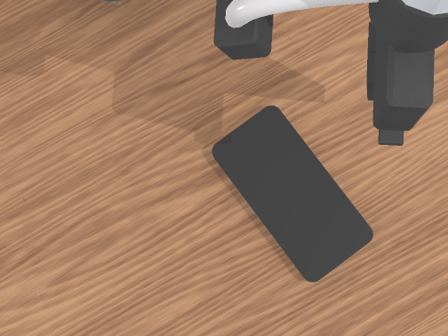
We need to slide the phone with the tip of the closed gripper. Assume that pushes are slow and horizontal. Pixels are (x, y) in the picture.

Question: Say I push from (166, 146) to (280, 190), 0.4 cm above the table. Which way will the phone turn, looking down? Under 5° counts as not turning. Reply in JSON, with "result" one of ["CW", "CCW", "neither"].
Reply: {"result": "CW"}
